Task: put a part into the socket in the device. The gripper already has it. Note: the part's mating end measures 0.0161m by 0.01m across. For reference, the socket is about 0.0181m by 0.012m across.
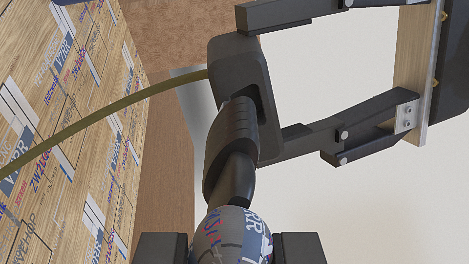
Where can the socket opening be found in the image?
(247, 107)
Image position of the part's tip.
(230, 116)
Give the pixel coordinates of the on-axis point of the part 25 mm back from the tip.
(230, 153)
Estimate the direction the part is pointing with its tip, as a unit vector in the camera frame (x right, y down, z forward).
[-0.01, -0.53, 0.85]
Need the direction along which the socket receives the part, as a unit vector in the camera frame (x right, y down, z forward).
[-0.06, -0.49, 0.87]
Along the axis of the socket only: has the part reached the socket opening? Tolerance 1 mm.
yes
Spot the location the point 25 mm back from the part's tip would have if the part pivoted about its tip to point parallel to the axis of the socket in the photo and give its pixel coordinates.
(234, 151)
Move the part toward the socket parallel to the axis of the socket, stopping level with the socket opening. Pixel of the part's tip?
(230, 115)
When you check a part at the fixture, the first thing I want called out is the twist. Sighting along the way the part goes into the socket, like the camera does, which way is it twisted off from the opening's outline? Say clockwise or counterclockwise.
clockwise
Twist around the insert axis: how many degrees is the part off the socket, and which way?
35.4°, clockwise
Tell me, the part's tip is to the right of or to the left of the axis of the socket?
left
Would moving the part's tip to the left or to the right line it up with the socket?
right
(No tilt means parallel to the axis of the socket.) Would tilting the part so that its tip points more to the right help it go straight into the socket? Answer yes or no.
no
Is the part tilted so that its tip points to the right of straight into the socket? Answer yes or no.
yes
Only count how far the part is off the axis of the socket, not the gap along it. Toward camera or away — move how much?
1.9 mm toward the camera.
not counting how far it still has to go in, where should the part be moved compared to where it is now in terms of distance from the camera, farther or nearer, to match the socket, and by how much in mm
nearer, 1.9 mm
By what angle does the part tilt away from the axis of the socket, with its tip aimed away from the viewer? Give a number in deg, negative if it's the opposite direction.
-1.9
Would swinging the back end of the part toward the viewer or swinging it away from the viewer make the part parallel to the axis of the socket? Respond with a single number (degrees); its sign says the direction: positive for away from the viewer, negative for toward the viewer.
-1.9
